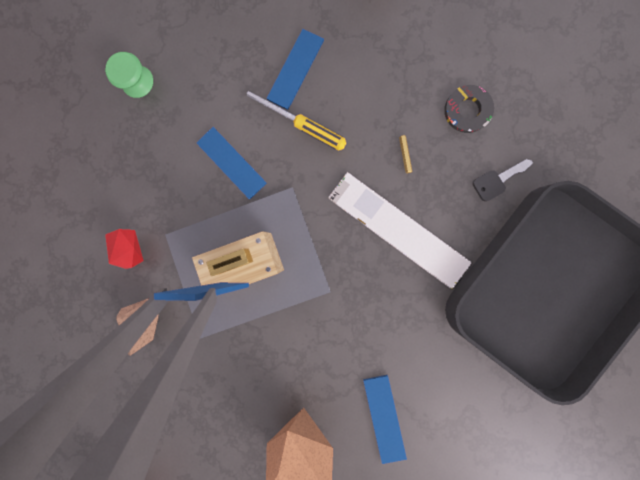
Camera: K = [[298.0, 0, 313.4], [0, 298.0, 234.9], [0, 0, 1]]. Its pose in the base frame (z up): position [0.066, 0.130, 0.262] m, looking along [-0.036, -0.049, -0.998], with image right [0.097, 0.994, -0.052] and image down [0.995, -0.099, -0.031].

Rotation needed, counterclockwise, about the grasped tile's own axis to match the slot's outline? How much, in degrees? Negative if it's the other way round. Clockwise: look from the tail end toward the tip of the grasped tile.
20
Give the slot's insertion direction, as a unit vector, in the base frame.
[0.00, 0.00, -1.00]
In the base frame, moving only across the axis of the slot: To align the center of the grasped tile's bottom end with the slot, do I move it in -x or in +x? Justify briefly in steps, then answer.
Move down in the image ≈ -16.5 mm, along [0.98, 0.19, 0.00]
Move away from the camera ≈ 2.3 mm, along [0.19, -0.98, 0.00]
x: -16.5 × 0.98 + 2.3 × 0.19 = -15.7 mm
Answer: -x
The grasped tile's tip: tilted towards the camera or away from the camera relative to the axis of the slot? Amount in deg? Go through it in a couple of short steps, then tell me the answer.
If it were straight, the grasped tile would be seen about 19° from end-on
It's seen about 23° from end-on
Its tail end leans 23 - 19 = 4° away from the camera, so its tip points towards the camera
Answer: Towards, 4°
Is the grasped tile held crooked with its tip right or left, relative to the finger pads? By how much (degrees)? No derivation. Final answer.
Right, 8°
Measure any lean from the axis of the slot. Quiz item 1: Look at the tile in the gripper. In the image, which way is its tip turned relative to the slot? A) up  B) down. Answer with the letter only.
B
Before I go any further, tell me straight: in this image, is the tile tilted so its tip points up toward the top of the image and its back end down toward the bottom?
No
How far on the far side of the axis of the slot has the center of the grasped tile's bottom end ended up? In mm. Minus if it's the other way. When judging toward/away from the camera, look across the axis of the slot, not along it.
-2.3
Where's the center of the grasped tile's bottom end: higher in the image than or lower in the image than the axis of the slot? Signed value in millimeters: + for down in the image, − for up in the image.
16.5
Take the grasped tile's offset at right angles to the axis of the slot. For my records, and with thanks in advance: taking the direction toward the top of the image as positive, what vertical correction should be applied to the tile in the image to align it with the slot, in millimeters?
+16.5 mm
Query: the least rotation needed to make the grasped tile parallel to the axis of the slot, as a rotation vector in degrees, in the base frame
[-5, 3, 0]
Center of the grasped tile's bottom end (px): (234, 284)
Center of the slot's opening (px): (227, 262)
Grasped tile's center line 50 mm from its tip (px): (197, 292)
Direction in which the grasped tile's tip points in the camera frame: [0.14, 0.08, 0.99]
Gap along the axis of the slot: 3.2 mm
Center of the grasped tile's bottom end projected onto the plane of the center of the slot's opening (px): (236, 284)
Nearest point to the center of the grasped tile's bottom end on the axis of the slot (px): (225, 262)
